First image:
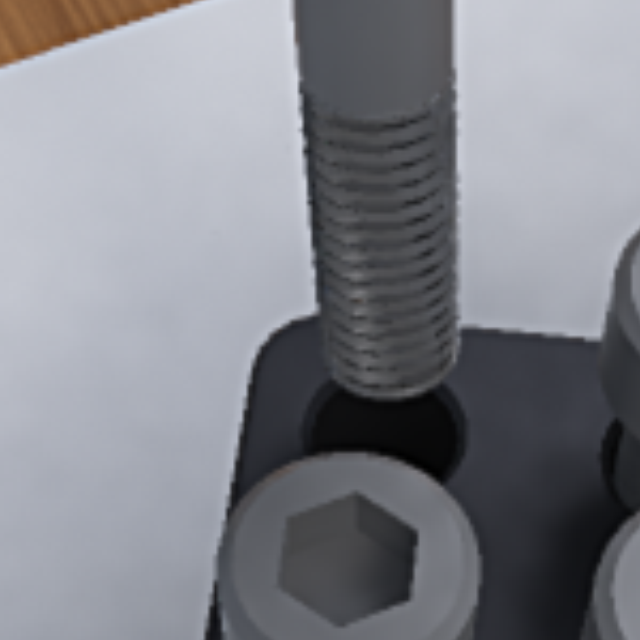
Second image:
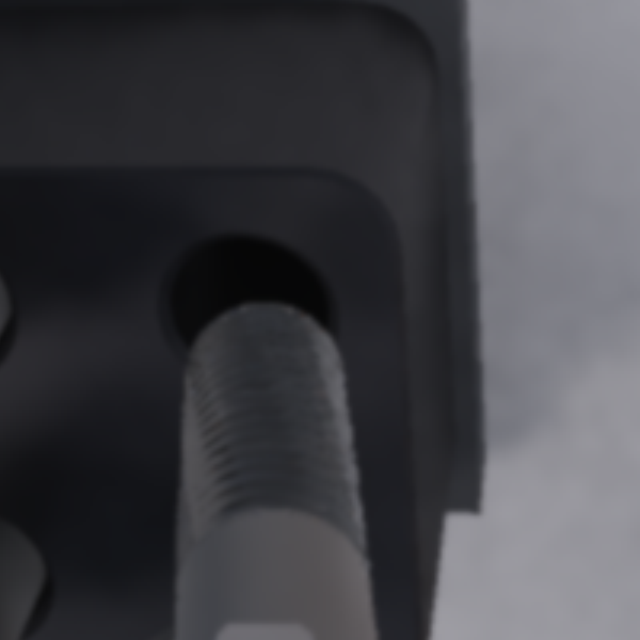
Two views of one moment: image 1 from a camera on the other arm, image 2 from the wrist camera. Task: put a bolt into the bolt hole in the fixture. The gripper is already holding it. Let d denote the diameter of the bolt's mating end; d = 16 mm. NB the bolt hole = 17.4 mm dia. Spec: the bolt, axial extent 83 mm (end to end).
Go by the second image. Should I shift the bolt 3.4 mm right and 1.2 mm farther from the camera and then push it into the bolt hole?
Not yet. That move goes the wrong way. Tilt the bolt's tail end 9° left and 8° farther from the camera, pivoting on its tip. Shift the bolt 3.4 mm left and 1.2 mm farther from the camera. Then guide it straight in.
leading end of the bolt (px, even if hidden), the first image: [390, 352]
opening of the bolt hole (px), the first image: [384, 431]
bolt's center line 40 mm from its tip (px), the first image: [376, 66]
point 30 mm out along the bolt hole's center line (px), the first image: [388, 284]
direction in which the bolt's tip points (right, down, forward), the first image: [0.02, 0.66, 0.75]
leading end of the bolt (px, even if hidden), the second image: [263, 372]
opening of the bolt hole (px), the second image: [247, 315]
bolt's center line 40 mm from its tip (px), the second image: [273, 595]
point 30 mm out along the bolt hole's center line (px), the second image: [192, 474]
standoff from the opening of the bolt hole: 11.5 mm
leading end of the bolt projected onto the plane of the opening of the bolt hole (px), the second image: [281, 316]
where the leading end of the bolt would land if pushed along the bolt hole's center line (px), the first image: [389, 405]

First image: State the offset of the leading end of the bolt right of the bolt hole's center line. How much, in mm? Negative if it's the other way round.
+0.4

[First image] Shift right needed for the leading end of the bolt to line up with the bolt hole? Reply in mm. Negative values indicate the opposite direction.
-0.4
